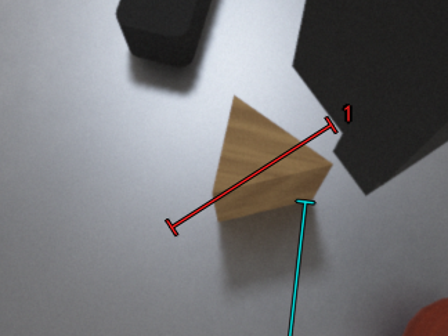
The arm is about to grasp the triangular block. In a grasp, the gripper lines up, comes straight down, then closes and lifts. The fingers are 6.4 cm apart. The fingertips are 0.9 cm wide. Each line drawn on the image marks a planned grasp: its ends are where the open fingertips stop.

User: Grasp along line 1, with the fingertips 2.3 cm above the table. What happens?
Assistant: It's held firmly, and lifts cleanly.
